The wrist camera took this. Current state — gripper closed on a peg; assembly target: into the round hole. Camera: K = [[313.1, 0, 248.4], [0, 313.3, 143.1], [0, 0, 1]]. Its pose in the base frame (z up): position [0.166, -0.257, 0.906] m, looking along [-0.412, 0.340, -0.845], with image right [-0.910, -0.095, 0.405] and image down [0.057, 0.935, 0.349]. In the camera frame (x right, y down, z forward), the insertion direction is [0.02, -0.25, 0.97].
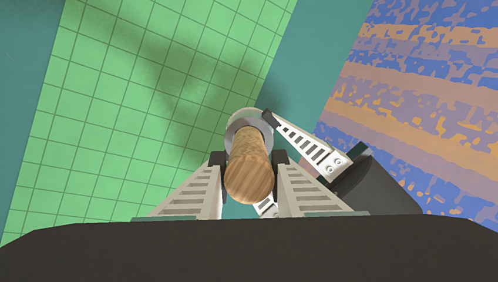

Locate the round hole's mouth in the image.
[248, 141]

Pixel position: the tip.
[248, 140]

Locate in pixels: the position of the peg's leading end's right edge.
[260, 140]

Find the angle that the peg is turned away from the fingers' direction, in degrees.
12°

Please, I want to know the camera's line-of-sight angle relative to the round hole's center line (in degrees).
14°

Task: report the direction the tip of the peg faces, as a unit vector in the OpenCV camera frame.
[-0.01, -0.17, 0.99]

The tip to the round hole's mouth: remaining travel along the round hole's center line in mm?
Can't tell exactly from nearly end-on: about 0 to 11 mm. A look from the side would help.

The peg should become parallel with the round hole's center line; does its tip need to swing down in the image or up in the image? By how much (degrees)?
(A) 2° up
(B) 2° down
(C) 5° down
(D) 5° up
D

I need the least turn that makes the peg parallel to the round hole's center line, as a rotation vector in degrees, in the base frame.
[-4, 1, 2]

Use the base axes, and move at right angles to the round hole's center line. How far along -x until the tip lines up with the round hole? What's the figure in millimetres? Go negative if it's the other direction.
0.2

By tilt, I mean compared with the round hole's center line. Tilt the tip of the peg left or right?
Right

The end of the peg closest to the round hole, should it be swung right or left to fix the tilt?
It should be swung right.

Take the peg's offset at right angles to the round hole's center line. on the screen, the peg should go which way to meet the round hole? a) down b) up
a

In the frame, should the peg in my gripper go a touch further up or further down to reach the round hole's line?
down

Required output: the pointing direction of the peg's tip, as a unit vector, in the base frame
[-0.41, 0.18, -0.89]
